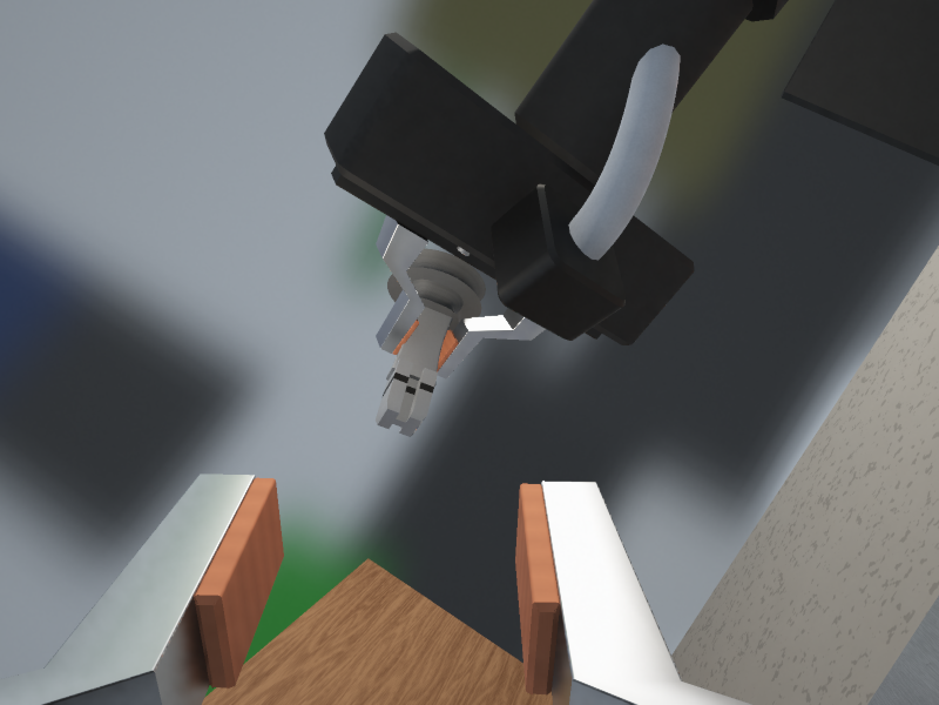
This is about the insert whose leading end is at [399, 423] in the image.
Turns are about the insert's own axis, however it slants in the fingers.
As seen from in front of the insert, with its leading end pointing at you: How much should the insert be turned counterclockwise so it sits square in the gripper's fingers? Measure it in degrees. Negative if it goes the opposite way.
-19
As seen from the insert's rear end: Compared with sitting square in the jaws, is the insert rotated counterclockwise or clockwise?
clockwise
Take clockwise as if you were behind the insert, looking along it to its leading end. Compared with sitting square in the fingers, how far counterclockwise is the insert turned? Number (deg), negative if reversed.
-19
